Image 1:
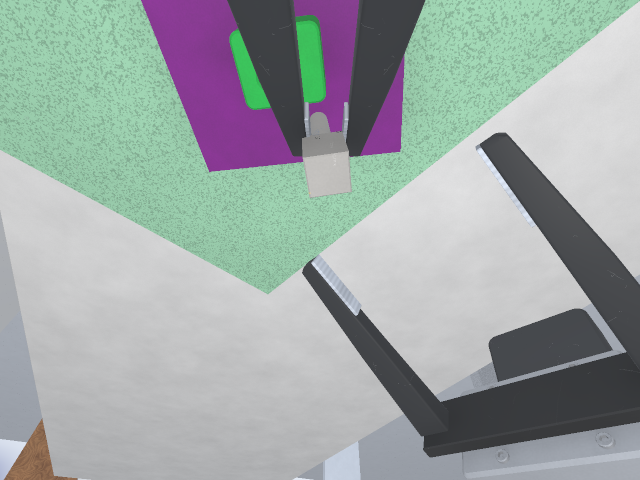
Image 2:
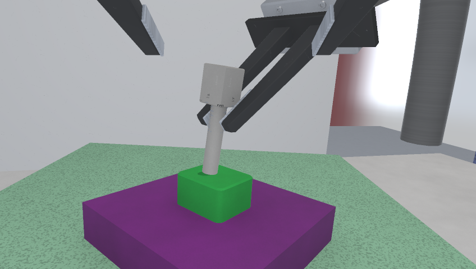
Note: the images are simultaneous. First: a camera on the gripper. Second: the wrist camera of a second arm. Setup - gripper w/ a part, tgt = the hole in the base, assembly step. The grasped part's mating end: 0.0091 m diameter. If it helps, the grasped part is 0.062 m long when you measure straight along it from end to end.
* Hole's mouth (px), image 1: x=267, y=79
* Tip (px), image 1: x=318, y=121
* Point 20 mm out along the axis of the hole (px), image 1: x=261, y=91
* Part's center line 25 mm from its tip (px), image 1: x=321, y=138
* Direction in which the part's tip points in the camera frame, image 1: [-0.08, -0.61, 0.79]
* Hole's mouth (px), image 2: x=204, y=172
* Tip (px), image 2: x=209, y=171
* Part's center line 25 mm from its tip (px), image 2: x=215, y=131
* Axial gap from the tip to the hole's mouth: 11.7 mm
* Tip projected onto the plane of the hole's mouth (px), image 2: x=209, y=190
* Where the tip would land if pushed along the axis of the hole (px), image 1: x=318, y=113
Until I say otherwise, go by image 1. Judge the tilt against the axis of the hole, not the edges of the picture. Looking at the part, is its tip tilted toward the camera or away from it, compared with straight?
away
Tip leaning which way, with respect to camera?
Away from the camera.
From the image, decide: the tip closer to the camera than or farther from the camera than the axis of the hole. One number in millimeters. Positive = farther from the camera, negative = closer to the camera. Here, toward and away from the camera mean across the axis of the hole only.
+8.1
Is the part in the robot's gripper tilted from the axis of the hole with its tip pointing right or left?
Left
